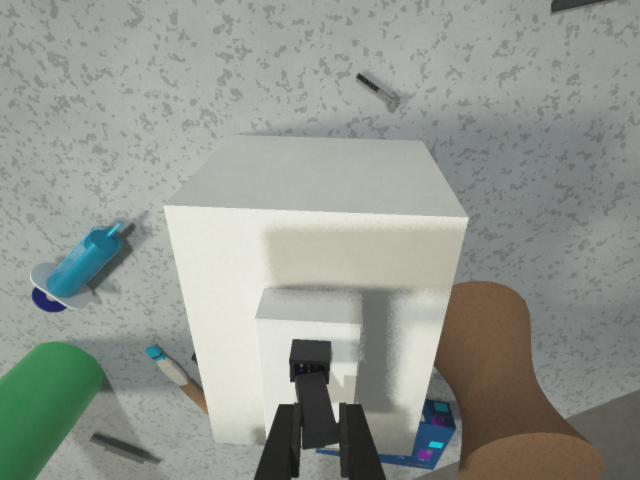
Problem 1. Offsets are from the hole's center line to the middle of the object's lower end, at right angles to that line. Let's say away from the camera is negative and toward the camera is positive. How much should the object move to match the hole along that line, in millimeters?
+2.0 mm

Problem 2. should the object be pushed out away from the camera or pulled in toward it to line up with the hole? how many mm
pulled in toward the camera, 2.0 mm

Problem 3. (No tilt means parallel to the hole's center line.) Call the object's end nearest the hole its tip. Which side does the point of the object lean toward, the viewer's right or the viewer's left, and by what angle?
The viewer's left, 15°

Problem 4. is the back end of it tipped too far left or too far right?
right

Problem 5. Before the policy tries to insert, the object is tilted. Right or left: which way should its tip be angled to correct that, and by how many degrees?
Right, 15 degrees
